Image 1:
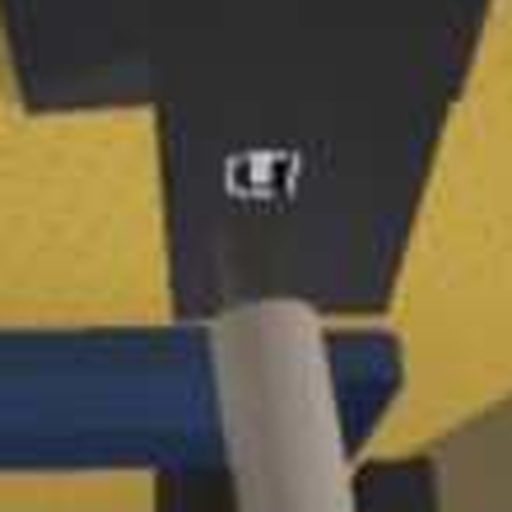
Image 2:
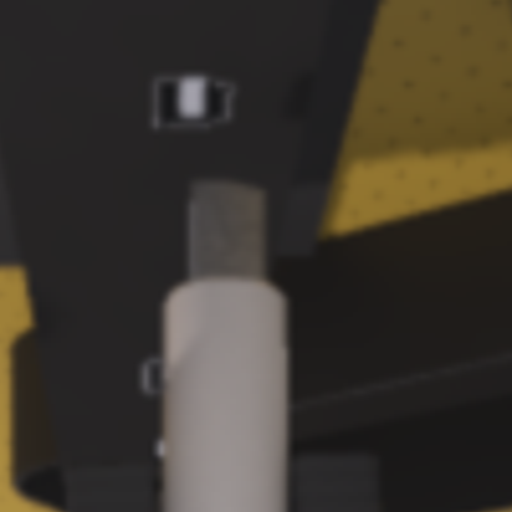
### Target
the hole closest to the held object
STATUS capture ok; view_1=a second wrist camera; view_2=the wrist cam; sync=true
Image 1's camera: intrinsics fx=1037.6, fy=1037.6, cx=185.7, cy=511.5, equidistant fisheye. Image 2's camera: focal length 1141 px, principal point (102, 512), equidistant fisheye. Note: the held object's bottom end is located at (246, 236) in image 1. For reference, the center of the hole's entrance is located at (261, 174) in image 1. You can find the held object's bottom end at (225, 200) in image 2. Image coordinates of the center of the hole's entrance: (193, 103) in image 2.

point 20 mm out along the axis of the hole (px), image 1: (274, 314)
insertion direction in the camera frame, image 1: [-0.04, -0.96, 0.29]
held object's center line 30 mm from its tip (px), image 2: (224, 471)
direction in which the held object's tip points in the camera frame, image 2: [0.04, -0.97, 0.25]
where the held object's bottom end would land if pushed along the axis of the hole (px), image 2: (216, 117)
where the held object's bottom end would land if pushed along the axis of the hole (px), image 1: (240, 162)
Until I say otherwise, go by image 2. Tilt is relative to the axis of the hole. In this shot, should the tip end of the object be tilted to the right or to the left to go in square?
It should be tilted to the left.
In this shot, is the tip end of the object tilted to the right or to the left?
It's tilted to the right.
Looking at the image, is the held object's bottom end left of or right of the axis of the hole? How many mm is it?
right, 2.3 mm
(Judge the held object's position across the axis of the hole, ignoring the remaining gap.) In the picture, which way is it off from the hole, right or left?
right
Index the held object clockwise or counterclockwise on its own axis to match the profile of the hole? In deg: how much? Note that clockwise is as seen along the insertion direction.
Hard to tell from this view: somewhere between 20 deg clockwise and 8 deg counterclockwise. I'd look again from closer, or from another side.
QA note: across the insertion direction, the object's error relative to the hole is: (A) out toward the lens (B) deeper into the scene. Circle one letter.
B
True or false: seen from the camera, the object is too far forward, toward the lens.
False
